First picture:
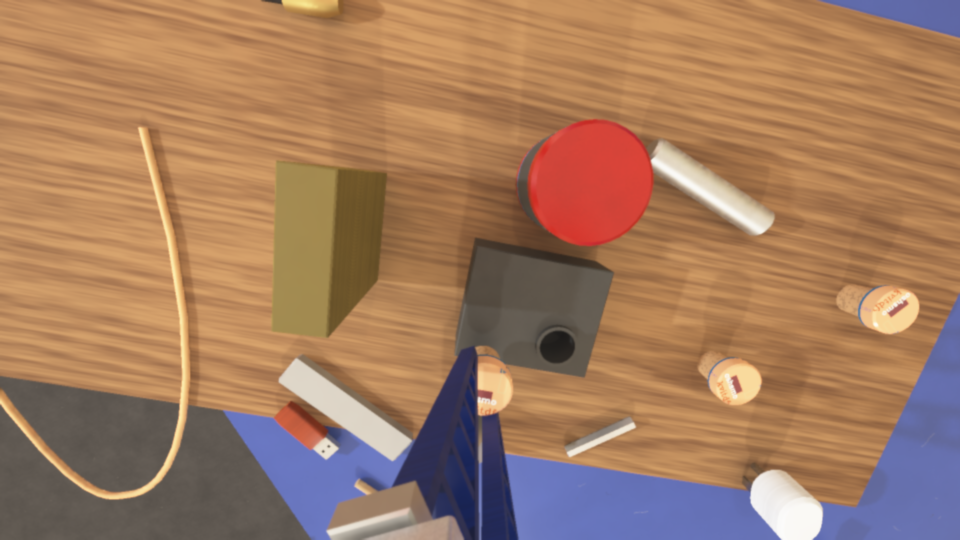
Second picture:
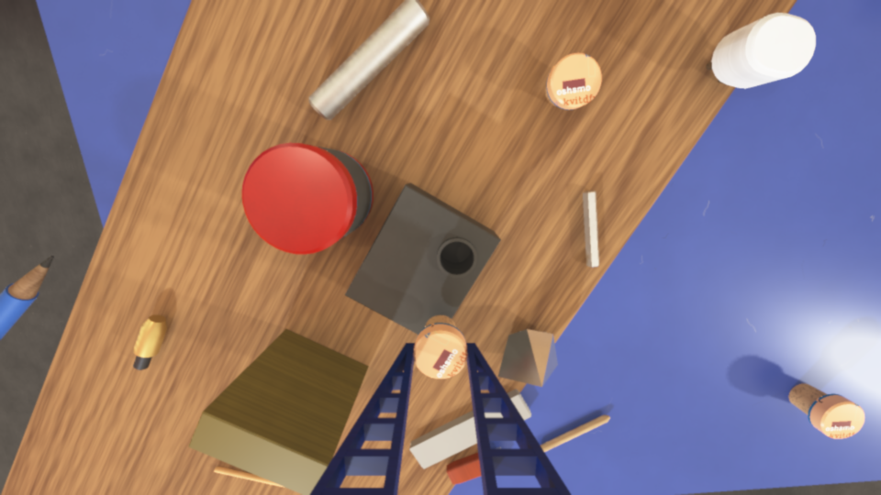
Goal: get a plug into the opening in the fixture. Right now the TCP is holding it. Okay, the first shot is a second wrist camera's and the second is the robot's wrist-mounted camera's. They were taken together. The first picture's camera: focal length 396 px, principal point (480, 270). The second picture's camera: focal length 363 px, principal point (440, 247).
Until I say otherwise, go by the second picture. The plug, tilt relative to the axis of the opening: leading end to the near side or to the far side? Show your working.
Leading end at (440, 329)
20 mm back along its center line: (440, 347)
If it were straight, that would be at (439, 346)
The difference has a component of 1.6 px to the far side
At about 1.8 px/mm, that's 1.6 / 1.8 = 0.9 mm
Its tail end leans asin(0.9 / 20) = 3° that way, so its leading end points to the near side
Answer: near side
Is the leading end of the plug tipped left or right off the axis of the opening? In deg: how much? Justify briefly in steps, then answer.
Leading end at (440, 329)
20 mm back along its center line: (440, 347)
If it were straight, that would be at (439, 346)
The difference has a component of 0.5 px right
At about 1.95 px/mm, that's 0.5 / 1.95 = 0.3 mm
Its tail end leans asin(0.3 / 20) = 1° that way, so its leading end points left
Answer: left, 1 deg
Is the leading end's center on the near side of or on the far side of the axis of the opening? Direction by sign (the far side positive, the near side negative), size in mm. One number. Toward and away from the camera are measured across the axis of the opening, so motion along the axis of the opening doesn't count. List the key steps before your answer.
The second picture: leading end at (440, 329), opening at (456, 258)
The first picture: leading end at (483, 361), opening at (557, 347)
Let g be the gap along the axis, d the offset away from the second picture's camera, and s the offset to the right in the second picture
s ≈ -10.2 mm
In the second picture it looks 38.8 mm out along the axis: 0.24 g + 0.97 d + 0.1 s = 38.8
In the first picture it looks -11.0 mm out along the axis: 0.46 g - 0.14 d + 0.88 s = -11.0
Solving: g = 7.5 mm, d = 39.2 mm
Answer: 39.2
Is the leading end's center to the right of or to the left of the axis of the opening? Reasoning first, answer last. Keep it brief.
Leading end at (440, 329), opening at (456, 258)
Gap along the axis ≈ 7.6 mm
Pushed straight in, it lands at (440, 323)
Its miss has a component of 17.7 px left
Scale that way ≈ 1.74 px/mm
Offset = 17.7 / 1.74 = 10.2 mm
Answer: left
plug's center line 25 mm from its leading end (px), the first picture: (483, 387)
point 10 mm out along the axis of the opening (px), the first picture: (561, 355)
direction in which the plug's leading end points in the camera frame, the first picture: [0.00, -0.25, 0.97]
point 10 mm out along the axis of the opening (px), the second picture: (457, 262)
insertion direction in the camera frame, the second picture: [0.01, -0.21, 0.98]
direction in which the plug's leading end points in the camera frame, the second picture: [0.00, -0.25, 0.97]
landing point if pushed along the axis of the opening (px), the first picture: (482, 355)
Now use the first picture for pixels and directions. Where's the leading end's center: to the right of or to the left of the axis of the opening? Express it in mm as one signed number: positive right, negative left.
-39.8
